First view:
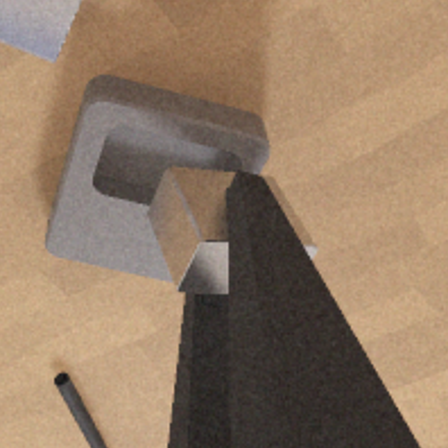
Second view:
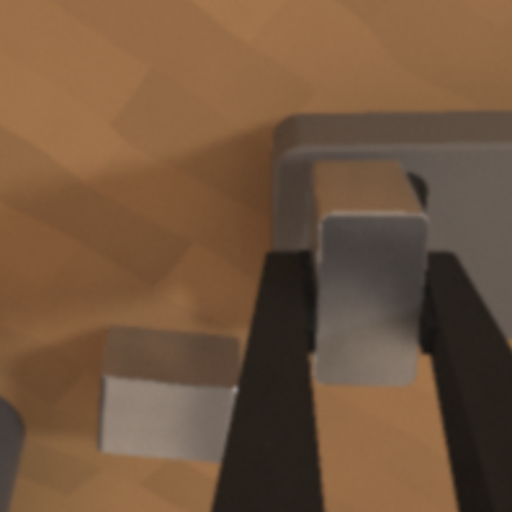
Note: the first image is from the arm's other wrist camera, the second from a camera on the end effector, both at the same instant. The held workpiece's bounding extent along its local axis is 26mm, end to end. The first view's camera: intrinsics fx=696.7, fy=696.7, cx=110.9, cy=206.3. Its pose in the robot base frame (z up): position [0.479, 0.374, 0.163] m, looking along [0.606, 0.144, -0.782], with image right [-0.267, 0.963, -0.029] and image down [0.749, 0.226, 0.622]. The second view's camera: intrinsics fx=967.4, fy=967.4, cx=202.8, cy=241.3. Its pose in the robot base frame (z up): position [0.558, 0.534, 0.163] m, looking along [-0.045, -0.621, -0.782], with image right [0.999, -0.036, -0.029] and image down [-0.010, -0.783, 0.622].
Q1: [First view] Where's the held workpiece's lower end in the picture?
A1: [210, 196]
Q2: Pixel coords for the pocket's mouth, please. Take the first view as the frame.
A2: [166, 174]
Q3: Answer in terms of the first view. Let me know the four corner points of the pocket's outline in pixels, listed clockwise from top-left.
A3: [110, 121], [248, 156], [216, 221], [88, 191]
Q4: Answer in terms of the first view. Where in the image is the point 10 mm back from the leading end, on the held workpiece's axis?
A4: [224, 223]
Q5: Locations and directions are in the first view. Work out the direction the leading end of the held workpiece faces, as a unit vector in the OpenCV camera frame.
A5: [-0.23, -0.66, 0.72]
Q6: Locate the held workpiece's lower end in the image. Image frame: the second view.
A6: [352, 240]
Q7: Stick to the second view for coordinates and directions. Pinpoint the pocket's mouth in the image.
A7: [362, 249]
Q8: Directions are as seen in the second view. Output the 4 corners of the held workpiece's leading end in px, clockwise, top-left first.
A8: [309, 160], [404, 160], [393, 315], [304, 314]
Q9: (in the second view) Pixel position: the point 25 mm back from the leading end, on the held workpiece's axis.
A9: [368, 301]
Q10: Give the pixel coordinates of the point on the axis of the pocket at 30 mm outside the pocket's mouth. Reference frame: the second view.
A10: [379, 357]
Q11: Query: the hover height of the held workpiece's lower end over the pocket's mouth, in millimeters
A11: 10.1 mm
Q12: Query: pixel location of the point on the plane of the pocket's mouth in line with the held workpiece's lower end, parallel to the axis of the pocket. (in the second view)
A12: [347, 207]
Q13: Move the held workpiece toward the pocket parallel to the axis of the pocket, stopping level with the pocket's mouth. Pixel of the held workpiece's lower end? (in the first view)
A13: [207, 173]
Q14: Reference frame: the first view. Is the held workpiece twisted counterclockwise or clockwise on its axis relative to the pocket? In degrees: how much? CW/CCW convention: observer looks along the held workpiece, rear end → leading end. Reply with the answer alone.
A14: Clockwise, 1°
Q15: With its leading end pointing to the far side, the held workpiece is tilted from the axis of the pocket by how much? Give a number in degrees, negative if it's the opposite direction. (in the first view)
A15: -6
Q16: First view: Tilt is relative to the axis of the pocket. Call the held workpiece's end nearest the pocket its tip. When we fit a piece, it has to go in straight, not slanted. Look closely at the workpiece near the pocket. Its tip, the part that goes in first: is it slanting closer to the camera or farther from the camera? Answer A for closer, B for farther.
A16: A
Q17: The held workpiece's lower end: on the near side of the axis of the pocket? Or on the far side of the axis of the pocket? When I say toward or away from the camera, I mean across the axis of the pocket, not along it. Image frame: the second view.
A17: Near side
